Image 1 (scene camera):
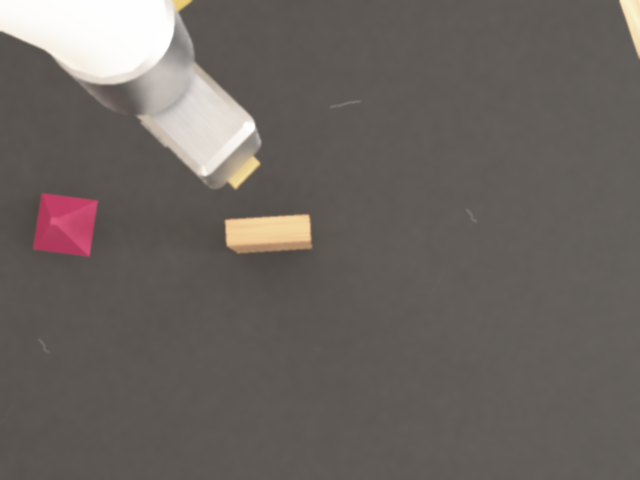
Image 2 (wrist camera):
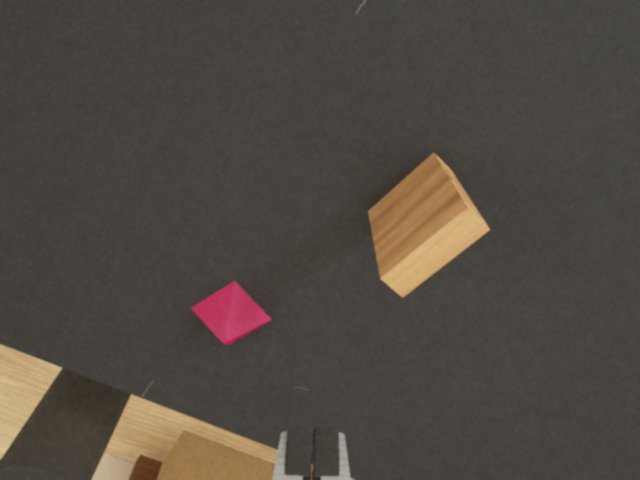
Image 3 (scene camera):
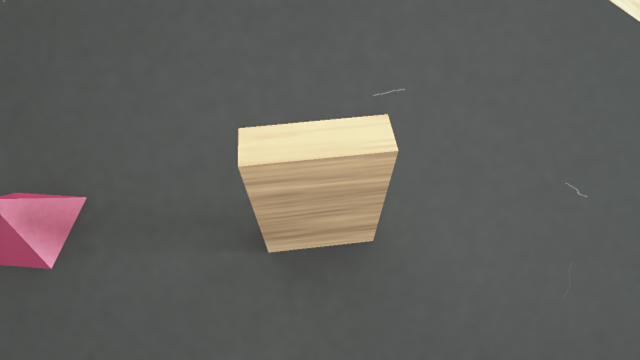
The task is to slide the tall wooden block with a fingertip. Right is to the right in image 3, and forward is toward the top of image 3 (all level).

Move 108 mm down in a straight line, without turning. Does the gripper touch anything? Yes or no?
No
